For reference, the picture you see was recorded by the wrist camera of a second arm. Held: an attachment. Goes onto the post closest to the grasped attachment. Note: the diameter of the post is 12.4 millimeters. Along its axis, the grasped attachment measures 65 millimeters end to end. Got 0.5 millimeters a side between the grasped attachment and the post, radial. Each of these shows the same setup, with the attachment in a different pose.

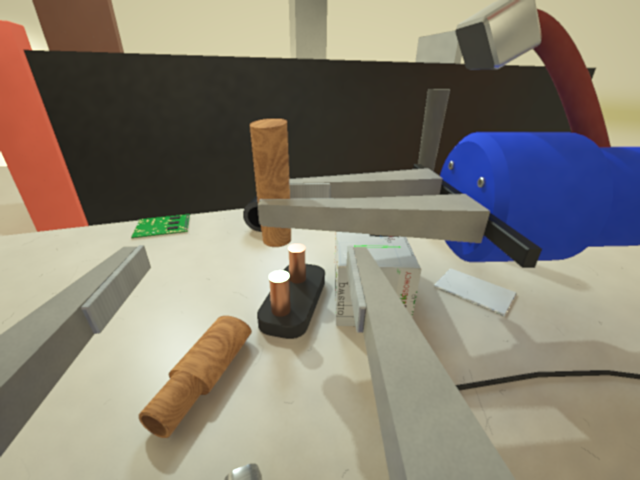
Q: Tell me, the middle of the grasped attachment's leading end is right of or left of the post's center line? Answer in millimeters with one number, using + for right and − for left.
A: 0.4

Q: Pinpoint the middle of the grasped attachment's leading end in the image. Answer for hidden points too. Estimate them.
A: (277, 240)

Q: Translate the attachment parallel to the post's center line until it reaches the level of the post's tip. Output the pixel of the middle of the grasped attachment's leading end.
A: (279, 273)

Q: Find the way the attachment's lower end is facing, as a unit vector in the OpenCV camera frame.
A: [-0.01, 0.86, 0.51]

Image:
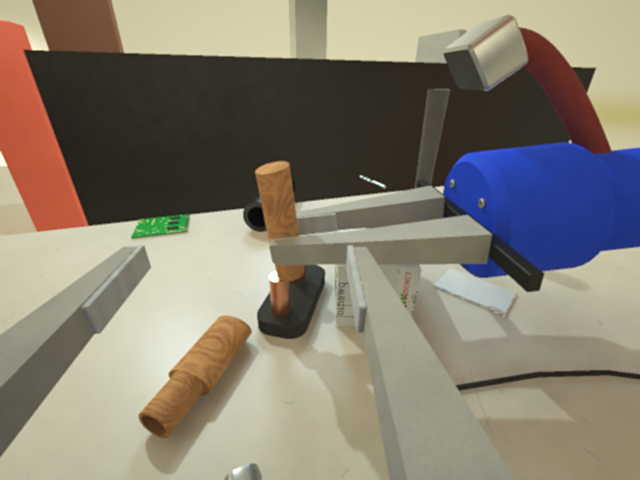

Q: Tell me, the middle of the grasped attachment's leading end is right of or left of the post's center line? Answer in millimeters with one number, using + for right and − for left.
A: 7.1

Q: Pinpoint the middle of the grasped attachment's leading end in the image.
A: (290, 273)

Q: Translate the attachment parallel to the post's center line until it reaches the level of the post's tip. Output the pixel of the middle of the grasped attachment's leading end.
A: (290, 276)

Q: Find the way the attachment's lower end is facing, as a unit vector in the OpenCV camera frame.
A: [0.10, 0.88, 0.46]

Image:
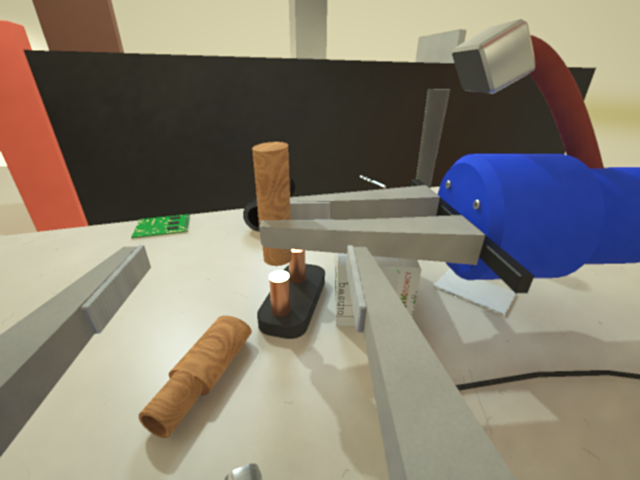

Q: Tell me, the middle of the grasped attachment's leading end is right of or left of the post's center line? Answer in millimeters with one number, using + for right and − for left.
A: 0.0

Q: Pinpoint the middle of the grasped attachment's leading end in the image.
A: (277, 259)

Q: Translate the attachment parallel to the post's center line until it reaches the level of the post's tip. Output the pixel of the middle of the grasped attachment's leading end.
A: (278, 276)

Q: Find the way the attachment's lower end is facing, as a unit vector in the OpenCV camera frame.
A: [-0.01, 0.89, 0.46]

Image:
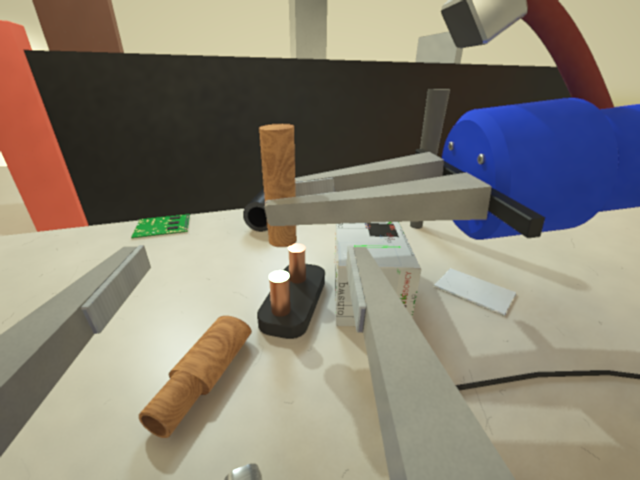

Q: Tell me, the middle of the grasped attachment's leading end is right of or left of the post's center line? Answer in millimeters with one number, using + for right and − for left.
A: 3.6

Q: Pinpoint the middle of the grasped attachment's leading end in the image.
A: (282, 241)

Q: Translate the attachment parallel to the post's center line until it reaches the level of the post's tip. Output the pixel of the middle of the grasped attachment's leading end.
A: (284, 270)

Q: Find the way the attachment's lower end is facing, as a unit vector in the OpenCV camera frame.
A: [-0.01, 0.89, 0.45]

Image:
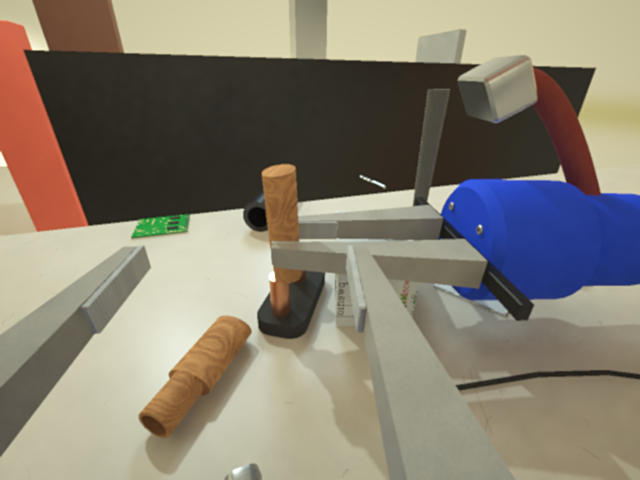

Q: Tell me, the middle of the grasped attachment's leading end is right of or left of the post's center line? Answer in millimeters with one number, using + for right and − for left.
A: 5.5

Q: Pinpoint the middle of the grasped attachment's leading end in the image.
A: (287, 275)

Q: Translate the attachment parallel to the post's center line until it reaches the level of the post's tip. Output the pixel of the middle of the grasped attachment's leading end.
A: (287, 276)

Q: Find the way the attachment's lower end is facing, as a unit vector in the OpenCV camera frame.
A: [0.02, 0.89, 0.46]

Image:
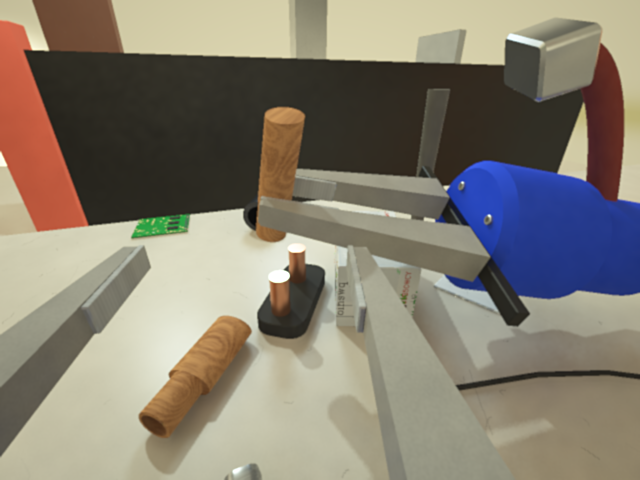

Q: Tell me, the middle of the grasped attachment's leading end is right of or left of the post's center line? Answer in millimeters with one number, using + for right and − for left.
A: -2.8

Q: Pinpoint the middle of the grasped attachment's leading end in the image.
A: (271, 233)

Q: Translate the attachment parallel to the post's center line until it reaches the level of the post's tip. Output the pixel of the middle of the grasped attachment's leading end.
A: (274, 278)

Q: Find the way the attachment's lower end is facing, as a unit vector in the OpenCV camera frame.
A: [-0.19, 0.77, 0.61]
